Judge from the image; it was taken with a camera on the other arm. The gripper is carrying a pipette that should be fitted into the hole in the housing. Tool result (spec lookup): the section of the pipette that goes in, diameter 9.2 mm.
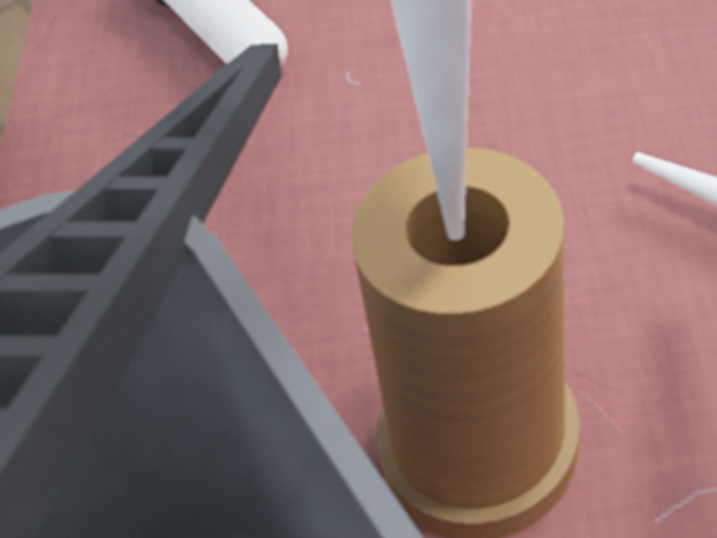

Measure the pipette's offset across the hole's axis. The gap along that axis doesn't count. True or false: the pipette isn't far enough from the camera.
True

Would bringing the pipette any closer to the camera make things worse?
Yes
